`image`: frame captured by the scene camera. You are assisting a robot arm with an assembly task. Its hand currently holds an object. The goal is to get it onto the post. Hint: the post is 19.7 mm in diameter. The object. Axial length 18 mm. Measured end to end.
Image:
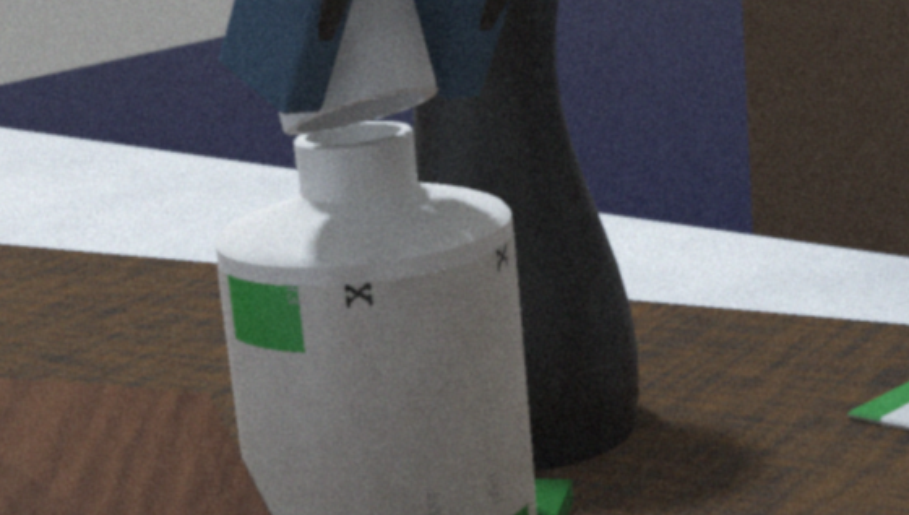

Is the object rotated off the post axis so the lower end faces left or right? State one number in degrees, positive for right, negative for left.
8.9

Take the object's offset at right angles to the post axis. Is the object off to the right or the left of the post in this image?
The right

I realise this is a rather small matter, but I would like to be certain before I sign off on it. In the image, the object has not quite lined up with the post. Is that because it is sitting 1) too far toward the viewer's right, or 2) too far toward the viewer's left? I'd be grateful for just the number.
1

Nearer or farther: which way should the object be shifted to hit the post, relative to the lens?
Farther

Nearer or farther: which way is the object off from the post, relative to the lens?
Nearer

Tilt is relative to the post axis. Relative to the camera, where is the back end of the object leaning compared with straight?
Away from the camera

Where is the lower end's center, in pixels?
(361, 112)

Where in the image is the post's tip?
(353, 133)

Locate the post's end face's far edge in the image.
(352, 122)

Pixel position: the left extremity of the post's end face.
(293, 140)

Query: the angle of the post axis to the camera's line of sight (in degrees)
79.2

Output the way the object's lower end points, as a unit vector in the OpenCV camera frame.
[0.26, 0.97, -0.03]

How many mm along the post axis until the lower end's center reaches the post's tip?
6.0 mm

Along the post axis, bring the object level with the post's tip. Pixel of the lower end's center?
(365, 150)

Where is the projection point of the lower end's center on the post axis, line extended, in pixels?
(349, 97)
